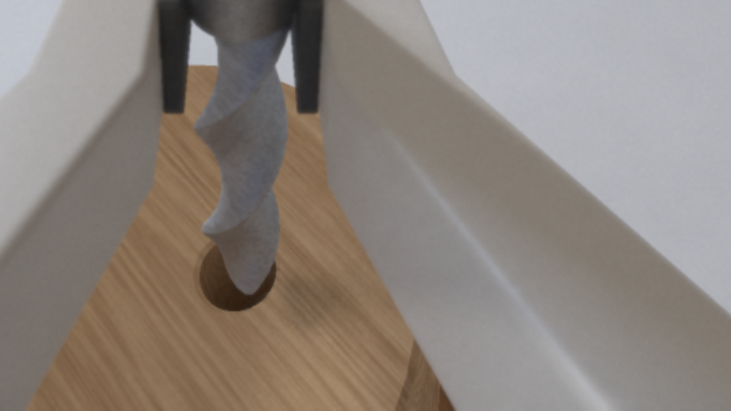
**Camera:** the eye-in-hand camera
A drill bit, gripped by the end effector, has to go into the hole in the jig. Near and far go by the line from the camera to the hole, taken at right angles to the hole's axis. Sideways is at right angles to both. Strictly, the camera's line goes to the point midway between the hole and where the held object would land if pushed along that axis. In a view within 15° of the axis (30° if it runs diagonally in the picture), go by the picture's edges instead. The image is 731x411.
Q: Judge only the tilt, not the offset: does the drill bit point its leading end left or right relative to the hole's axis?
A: left
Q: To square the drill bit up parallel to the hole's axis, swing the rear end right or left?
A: left
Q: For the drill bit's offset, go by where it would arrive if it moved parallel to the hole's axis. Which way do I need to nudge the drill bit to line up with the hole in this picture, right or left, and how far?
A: Left, 1.3 mm
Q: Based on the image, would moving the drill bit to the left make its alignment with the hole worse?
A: No
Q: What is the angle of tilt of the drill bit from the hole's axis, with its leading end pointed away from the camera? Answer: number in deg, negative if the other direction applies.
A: +7
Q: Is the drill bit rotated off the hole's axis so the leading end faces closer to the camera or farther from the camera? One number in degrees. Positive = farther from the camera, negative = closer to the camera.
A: +7
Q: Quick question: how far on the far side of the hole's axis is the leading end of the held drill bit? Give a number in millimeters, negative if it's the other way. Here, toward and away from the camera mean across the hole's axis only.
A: -9.3
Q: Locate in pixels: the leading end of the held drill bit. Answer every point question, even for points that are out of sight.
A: (240, 260)
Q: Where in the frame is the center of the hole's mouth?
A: (236, 270)
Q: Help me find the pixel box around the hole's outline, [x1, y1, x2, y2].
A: [198, 233, 275, 309]
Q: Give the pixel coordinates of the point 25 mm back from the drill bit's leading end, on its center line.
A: (240, 175)
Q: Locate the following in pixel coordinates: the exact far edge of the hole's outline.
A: (218, 239)
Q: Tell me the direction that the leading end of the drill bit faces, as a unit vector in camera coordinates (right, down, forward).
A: [0.00, 0.61, 0.79]
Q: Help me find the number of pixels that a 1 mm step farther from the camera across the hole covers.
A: 5.7
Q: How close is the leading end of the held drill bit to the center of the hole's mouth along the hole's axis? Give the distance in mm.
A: 21.0 mm
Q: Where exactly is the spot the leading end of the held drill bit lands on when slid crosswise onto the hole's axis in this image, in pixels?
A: (202, 214)
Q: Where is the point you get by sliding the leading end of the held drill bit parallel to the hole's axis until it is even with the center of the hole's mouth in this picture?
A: (271, 313)
